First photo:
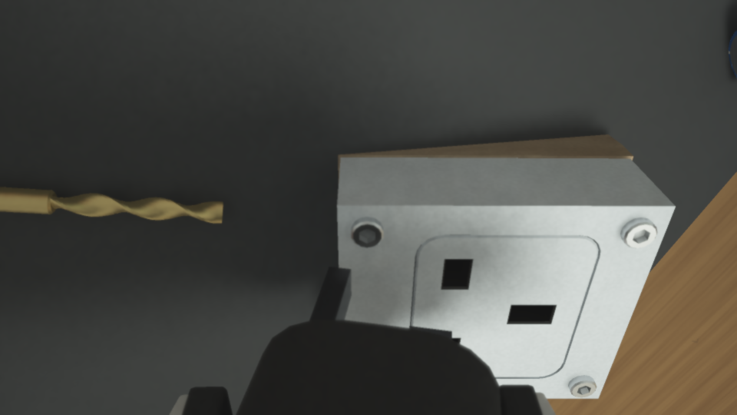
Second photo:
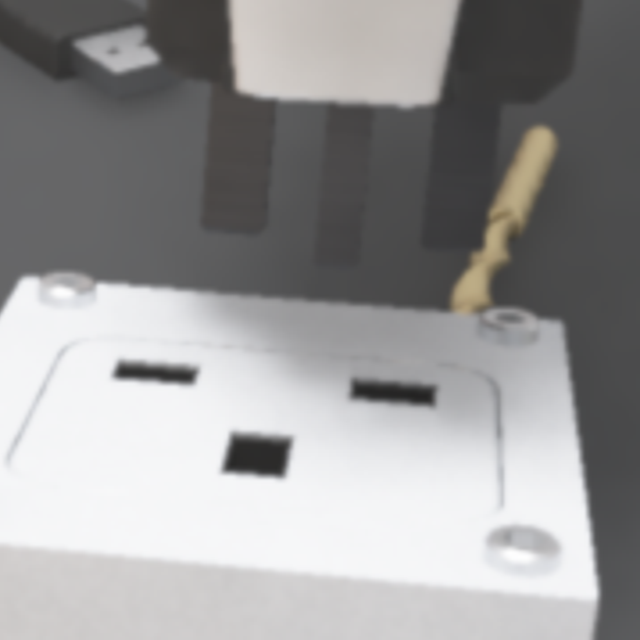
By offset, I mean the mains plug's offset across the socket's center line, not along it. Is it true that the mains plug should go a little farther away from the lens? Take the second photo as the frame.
No
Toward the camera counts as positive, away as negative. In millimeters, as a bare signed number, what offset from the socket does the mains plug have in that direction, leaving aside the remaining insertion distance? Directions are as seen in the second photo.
-22.6
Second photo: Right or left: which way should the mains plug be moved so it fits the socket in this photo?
left
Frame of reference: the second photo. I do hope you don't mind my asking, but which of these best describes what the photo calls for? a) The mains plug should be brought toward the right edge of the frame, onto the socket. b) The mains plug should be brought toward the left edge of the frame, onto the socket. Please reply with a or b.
b
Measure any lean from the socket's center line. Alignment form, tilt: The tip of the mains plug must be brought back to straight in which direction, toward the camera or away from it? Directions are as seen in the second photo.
The tip must be brought back 10° away from the camera.
